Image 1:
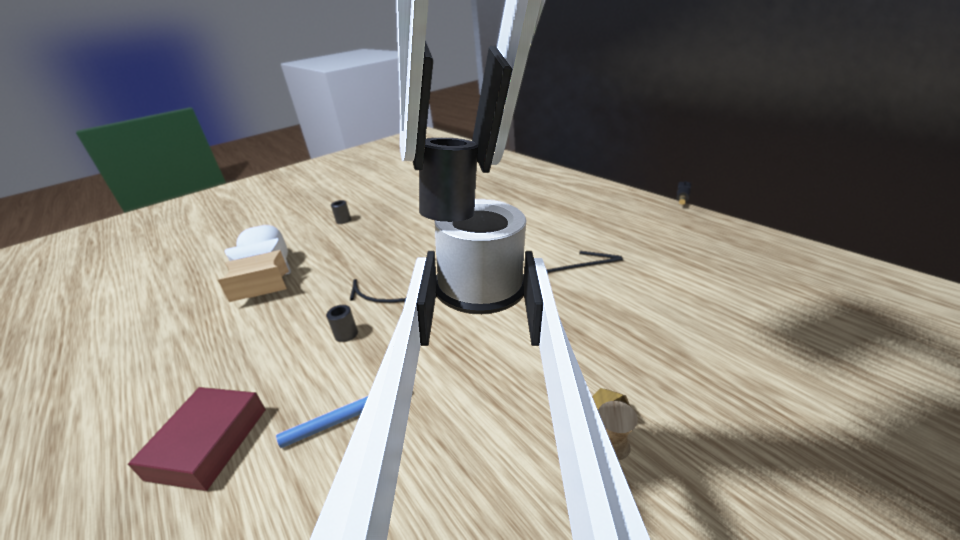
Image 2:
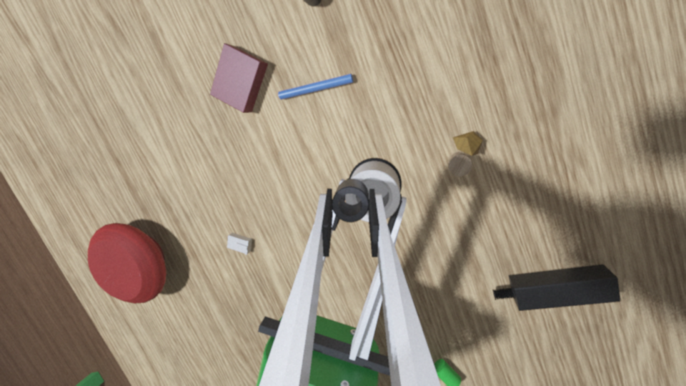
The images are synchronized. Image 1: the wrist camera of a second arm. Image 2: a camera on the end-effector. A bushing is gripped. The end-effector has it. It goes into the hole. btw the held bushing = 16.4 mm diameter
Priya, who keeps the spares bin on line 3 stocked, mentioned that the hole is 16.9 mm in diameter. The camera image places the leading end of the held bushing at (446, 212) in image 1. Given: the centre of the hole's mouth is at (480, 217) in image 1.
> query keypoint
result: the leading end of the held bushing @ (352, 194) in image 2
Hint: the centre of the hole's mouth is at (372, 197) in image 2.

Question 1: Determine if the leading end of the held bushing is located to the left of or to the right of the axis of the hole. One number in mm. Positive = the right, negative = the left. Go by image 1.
-10.0
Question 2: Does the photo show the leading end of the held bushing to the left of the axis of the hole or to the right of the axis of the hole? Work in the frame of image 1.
Left
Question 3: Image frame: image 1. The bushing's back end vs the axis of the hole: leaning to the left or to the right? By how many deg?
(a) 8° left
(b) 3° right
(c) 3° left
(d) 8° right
b
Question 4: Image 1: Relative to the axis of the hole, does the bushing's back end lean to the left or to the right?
Right
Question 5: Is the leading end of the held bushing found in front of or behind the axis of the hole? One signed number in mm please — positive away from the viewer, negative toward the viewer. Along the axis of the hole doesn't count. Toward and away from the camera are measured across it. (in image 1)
-0.7
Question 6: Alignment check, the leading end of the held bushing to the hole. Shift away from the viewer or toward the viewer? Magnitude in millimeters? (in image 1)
0.7 mm away
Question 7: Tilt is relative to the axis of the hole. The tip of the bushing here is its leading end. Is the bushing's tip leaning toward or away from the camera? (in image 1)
It's leaning toward the camera.
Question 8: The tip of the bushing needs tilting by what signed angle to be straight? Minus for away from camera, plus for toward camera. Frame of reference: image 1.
-6°
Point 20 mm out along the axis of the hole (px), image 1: (480, 151)
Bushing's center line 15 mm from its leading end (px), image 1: (448, 161)
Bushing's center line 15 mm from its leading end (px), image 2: (350, 202)
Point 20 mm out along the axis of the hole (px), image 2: (369, 210)
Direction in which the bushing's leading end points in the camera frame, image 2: [0.07, -0.21, 0.97]
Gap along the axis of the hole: 2.2 mm
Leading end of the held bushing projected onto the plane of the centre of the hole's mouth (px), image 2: (352, 193)
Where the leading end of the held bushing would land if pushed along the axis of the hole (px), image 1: (447, 218)
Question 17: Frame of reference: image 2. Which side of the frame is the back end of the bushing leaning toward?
Right
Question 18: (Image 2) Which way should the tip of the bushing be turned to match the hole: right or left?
Right
